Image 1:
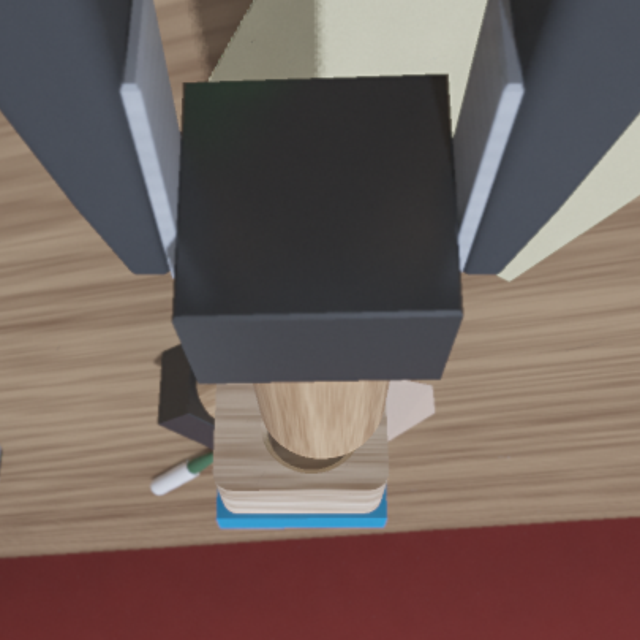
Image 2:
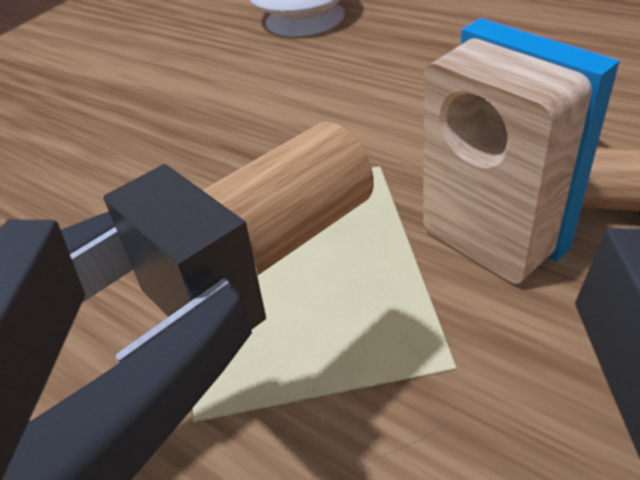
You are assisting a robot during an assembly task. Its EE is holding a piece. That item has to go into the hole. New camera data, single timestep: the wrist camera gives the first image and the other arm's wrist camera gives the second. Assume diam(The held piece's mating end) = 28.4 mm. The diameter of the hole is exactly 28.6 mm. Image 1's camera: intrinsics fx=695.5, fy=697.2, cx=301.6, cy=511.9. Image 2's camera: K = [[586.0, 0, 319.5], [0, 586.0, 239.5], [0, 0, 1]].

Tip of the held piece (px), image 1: (321, 398)
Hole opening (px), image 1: (311, 426)
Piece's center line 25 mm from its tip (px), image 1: (320, 345)
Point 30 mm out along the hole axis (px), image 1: (311, 382)
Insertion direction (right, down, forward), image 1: [0.01, 0.29, 0.96]
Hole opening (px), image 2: (472, 130)
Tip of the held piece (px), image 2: (341, 163)
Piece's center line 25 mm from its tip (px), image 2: (280, 201)
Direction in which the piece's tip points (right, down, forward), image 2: [0.73, -0.51, 0.47]
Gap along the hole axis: 65 mm
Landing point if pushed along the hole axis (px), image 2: (471, 76)
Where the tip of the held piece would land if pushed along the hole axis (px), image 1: (318, 491)
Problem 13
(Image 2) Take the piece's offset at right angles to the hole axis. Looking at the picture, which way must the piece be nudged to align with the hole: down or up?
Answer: Down
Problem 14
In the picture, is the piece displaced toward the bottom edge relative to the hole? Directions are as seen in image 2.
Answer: No
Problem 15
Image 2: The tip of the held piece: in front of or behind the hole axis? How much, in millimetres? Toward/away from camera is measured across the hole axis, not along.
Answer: 15 mm in front
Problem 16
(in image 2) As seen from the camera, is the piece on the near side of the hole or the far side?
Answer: near
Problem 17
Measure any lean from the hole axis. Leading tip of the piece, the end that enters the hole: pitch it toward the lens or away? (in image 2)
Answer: Toward the lens
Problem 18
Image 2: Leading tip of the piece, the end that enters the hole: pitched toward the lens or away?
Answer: Away
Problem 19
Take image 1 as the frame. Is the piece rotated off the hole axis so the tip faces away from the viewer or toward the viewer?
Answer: Away
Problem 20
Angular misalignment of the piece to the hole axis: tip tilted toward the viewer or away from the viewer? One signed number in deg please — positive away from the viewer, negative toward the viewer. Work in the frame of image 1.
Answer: 3
